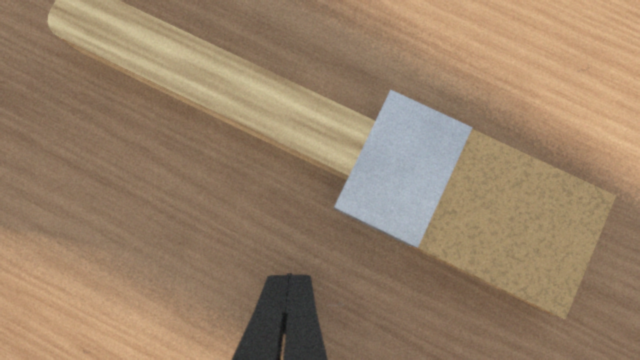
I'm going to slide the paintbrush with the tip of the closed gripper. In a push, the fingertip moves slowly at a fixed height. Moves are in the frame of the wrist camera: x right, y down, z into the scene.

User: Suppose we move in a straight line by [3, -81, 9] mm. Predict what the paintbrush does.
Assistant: It slides, and turns clockwise by about 25° (seen from above).
